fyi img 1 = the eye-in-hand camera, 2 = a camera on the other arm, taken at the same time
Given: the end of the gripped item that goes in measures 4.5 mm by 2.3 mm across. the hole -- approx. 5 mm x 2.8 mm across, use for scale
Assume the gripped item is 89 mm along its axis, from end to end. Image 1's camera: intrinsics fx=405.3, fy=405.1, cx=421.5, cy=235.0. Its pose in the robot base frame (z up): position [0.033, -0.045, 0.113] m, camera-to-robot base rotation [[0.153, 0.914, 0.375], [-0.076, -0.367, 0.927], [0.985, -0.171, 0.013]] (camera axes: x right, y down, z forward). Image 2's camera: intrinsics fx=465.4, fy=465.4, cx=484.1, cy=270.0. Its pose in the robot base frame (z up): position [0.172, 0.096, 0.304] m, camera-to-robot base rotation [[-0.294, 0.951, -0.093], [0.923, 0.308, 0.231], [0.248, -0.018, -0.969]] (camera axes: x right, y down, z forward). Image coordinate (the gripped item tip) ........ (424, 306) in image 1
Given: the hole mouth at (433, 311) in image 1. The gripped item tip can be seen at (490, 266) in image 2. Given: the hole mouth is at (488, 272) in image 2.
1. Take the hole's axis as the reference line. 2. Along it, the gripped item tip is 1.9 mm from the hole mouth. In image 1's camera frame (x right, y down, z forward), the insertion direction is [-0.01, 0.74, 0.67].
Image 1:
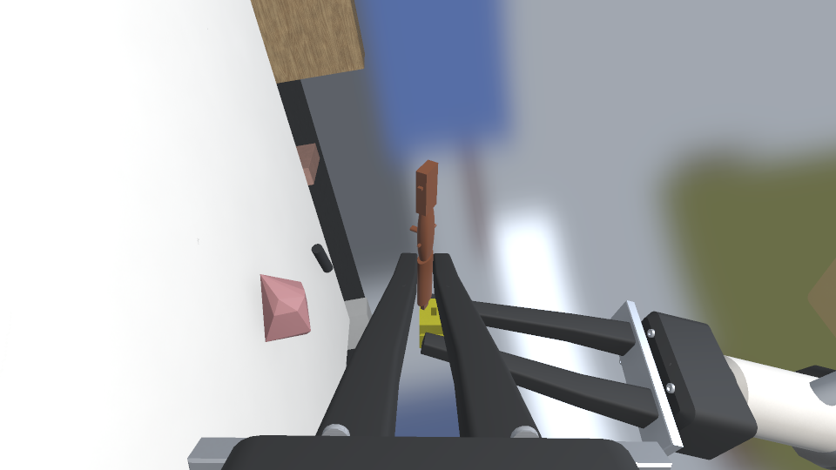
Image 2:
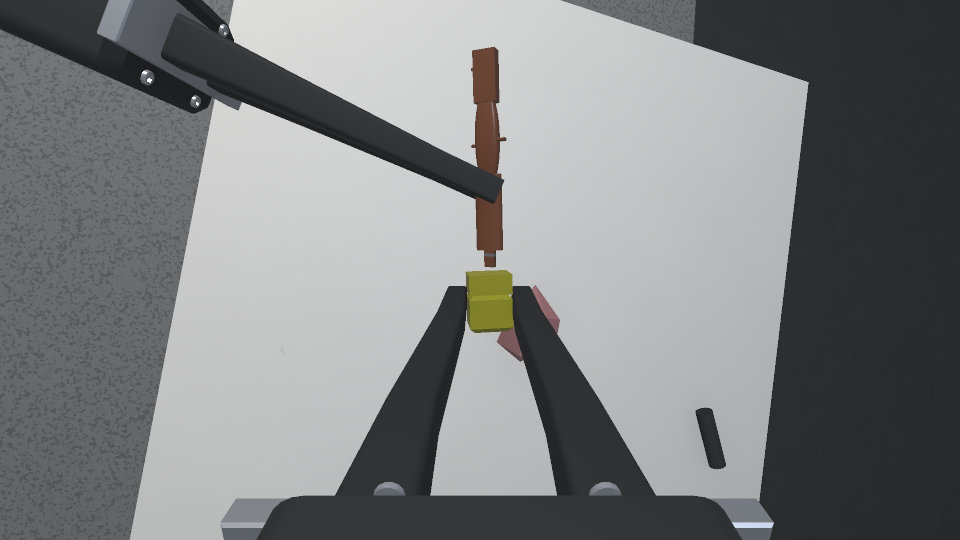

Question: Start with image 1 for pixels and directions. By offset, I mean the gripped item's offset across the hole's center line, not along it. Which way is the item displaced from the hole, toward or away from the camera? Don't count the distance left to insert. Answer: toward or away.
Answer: away

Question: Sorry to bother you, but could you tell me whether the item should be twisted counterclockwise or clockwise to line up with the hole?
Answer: Counterclockwise

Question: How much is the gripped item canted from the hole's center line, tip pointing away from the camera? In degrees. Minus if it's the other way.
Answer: 0

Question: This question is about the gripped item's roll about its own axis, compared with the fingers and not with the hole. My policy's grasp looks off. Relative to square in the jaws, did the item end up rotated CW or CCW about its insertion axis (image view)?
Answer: CW

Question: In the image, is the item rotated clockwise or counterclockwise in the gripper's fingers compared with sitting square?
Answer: clockwise

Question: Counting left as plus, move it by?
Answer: -5 mm

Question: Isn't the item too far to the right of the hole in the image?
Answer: No

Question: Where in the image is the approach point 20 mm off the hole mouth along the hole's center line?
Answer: (434, 287)

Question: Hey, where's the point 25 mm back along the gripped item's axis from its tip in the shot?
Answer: (425, 275)

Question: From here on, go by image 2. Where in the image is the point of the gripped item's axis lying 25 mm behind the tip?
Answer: (488, 208)

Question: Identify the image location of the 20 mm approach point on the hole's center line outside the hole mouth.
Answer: (487, 224)

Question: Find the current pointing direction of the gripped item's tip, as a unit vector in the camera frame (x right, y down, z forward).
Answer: [0.02, 0.99, 0.12]

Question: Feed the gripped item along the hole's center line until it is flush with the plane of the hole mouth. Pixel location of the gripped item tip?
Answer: (490, 271)

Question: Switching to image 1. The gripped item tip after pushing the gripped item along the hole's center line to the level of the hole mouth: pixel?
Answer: (424, 308)
